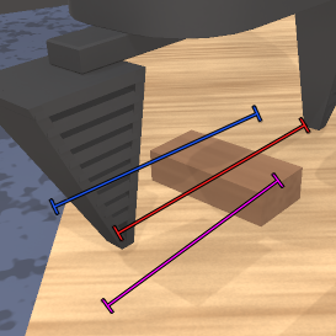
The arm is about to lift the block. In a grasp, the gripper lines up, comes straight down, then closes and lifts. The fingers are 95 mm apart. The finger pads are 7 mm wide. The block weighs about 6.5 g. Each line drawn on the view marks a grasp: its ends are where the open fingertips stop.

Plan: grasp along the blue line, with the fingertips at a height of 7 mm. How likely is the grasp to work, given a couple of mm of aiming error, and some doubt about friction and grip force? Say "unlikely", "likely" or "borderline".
likely
